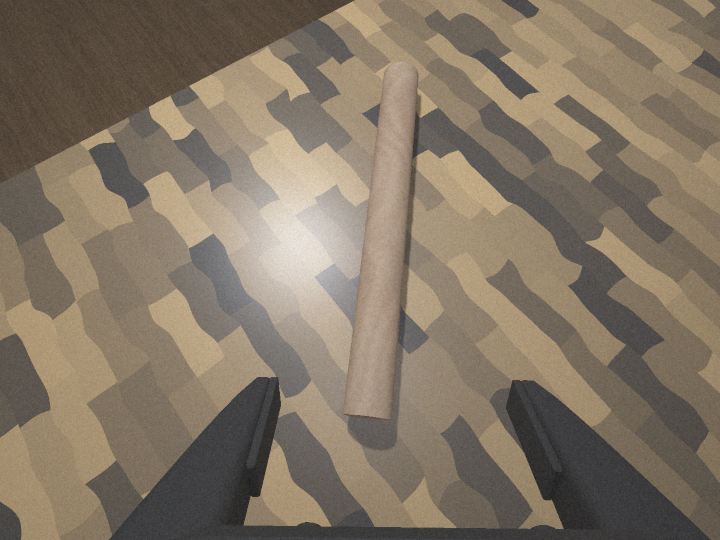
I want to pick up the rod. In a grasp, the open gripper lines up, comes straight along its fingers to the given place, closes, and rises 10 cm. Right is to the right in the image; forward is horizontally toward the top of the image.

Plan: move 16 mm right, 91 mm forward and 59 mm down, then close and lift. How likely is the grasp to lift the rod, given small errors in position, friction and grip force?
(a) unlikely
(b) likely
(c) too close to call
a

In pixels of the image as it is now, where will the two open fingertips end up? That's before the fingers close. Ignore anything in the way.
(345, 214) and (474, 215)
